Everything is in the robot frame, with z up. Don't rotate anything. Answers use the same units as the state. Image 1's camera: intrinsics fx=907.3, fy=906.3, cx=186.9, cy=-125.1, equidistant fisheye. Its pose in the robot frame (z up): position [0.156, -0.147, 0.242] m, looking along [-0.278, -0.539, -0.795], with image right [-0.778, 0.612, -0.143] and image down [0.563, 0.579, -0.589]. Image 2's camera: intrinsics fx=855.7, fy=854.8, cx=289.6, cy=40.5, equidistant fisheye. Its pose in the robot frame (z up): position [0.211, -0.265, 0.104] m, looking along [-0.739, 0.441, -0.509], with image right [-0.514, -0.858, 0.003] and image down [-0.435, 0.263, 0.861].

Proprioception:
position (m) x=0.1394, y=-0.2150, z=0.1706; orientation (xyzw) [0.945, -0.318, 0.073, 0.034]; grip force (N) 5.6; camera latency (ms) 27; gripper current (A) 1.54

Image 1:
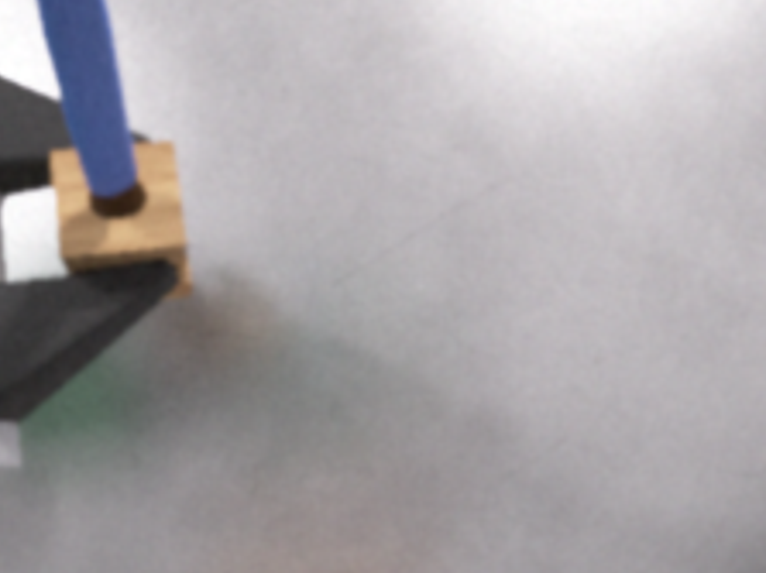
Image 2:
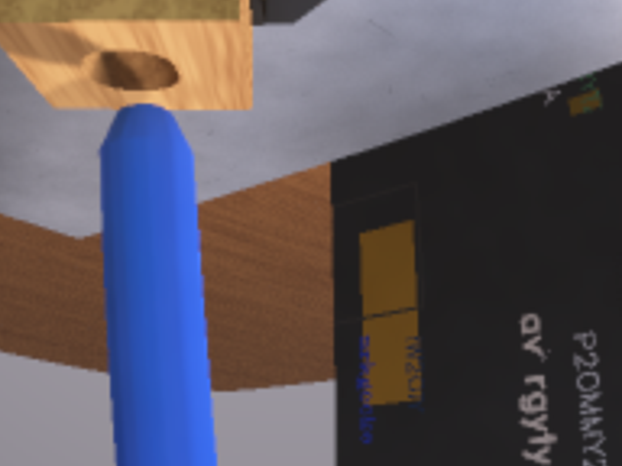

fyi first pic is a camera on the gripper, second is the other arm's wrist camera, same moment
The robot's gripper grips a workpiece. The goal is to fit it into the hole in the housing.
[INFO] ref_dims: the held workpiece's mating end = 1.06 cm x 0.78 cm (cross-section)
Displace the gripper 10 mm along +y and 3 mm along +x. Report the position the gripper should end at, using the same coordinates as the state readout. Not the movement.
x=0.1424, y=-0.2050, z=0.1706
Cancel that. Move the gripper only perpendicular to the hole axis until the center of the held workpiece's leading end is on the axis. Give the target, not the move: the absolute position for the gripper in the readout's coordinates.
x=0.1400, y=-0.2133, z=0.1705
